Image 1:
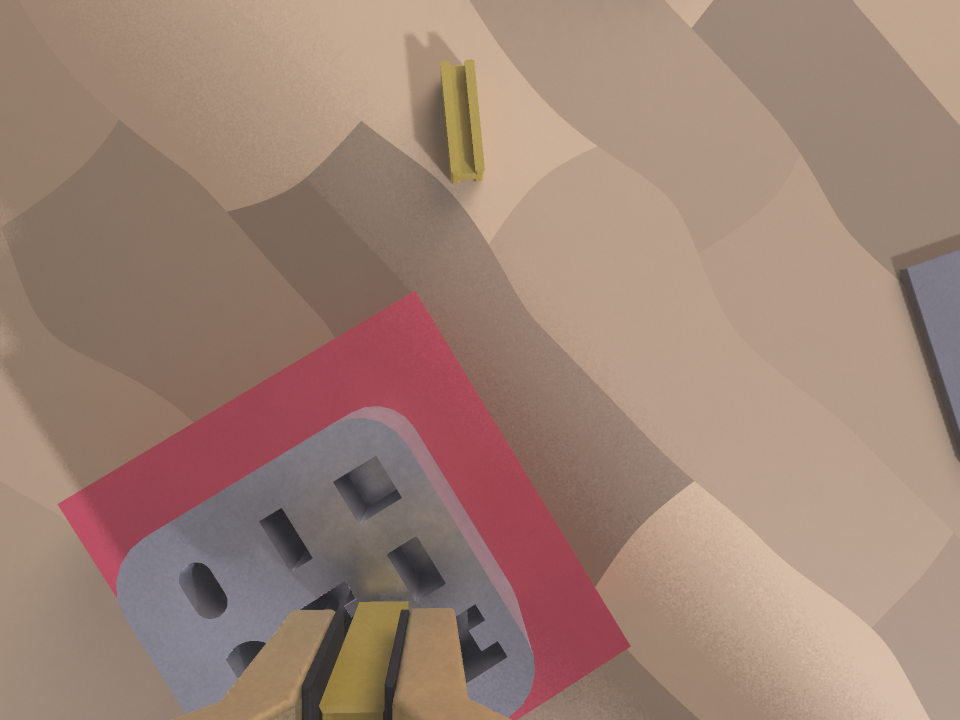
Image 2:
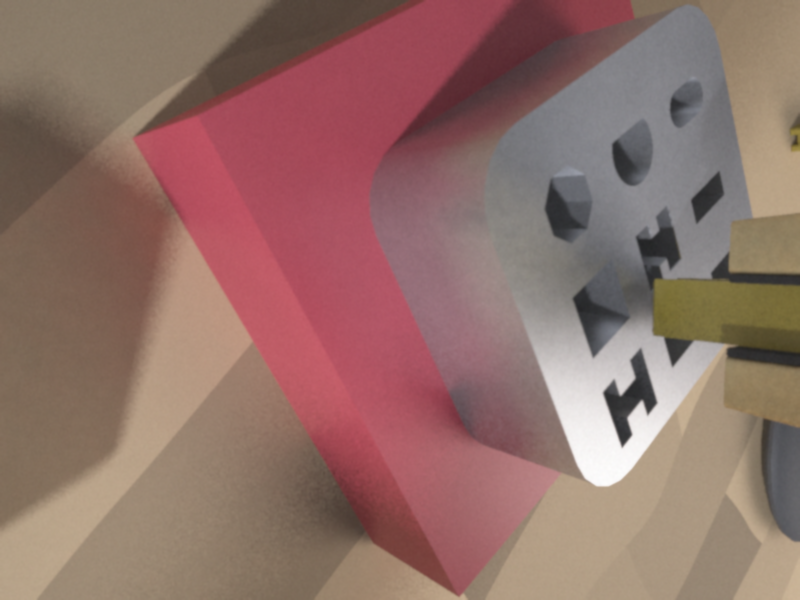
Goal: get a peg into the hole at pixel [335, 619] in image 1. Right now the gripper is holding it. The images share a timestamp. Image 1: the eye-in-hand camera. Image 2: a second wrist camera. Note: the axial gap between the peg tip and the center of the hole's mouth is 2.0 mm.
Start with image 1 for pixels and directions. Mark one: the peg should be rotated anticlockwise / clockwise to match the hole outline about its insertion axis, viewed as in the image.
anticlockwise
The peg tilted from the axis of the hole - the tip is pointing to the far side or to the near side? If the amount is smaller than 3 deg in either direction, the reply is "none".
none
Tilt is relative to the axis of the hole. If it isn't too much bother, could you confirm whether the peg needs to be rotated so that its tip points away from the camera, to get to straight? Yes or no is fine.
Yes
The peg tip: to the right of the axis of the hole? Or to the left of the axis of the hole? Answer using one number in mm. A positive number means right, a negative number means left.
9.7
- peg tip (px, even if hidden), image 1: [384, 624]
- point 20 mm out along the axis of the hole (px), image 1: [311, 676]
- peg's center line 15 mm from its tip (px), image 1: [372, 668]
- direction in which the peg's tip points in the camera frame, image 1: [-0.03, -0.02, 1.00]
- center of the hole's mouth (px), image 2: [659, 248]
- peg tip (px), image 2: [666, 305]
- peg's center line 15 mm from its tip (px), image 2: [754, 312]
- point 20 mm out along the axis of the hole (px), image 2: [780, 251]
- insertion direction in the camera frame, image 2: [-0.62, -0.08, 0.78]
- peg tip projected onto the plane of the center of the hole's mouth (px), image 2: [655, 304]
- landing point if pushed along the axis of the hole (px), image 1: [385, 619]
